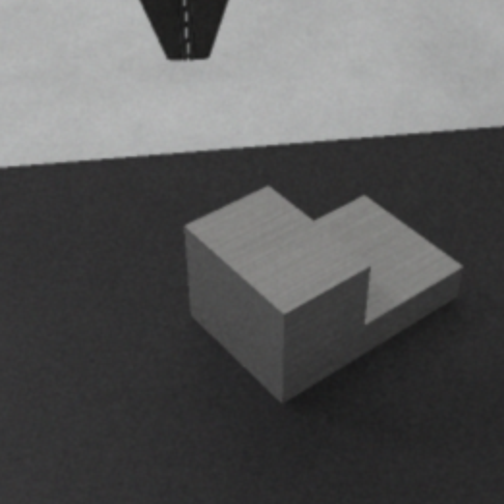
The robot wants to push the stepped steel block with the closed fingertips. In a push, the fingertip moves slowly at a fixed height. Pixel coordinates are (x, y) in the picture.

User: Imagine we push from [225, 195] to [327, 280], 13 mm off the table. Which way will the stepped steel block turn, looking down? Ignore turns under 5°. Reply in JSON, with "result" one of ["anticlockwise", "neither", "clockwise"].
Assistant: {"result": "clockwise"}
